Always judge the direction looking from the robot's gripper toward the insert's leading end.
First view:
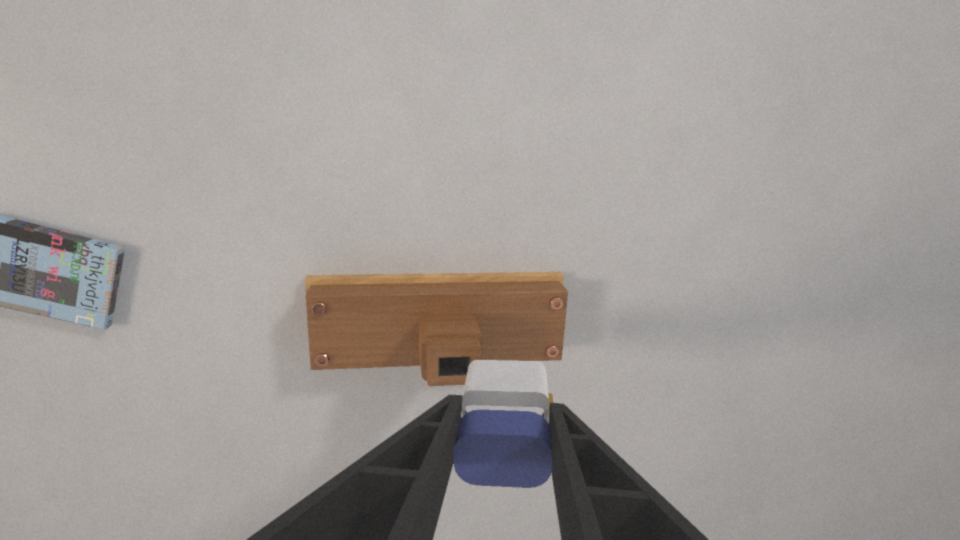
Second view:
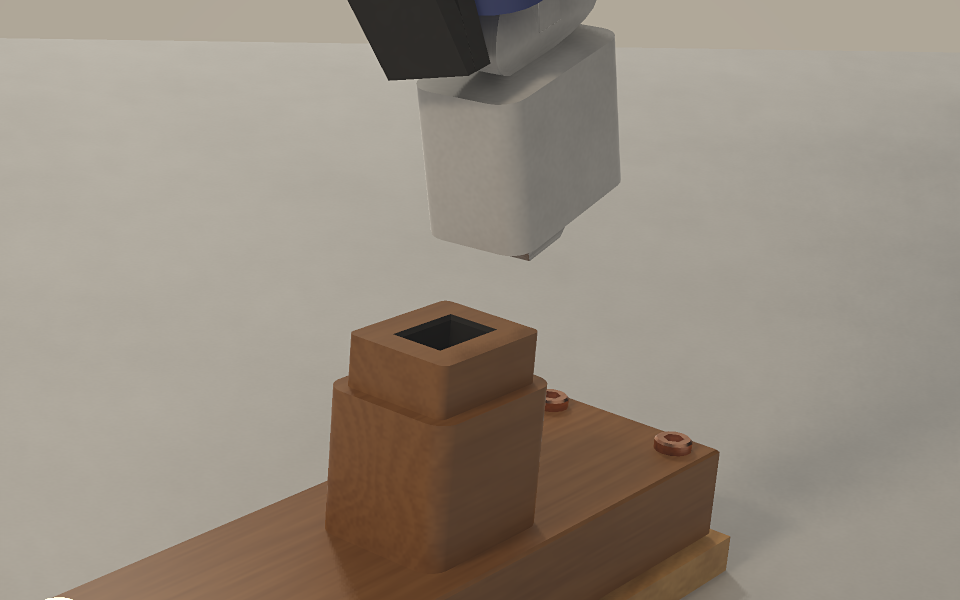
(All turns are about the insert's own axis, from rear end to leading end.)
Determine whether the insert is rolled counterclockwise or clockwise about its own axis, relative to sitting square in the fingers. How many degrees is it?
3.2° counterclockwise
